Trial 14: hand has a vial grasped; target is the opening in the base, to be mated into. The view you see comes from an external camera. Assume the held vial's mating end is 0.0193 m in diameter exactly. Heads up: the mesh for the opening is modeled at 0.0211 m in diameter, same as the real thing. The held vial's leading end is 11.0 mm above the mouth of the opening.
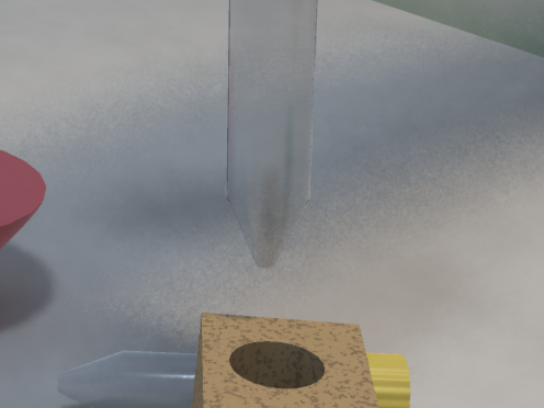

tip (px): (265, 263)
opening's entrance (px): (277, 364)
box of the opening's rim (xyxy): [229, 341, 324, 388]
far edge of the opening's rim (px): (279, 342)
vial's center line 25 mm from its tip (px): (268, 164)
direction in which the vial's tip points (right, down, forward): [-0.02, 0.91, 0.42]
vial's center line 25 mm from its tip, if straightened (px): (278, 164)
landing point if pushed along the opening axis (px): (260, 305)
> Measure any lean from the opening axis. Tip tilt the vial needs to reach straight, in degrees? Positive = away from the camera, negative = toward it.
-2°
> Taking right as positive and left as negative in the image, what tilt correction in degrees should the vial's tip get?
-5°
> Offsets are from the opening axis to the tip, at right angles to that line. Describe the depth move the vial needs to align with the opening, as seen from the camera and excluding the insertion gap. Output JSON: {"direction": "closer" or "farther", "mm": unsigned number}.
{"direction": "closer", "mm": 27.6}
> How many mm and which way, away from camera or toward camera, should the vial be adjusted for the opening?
27.6 mm toward the camera.
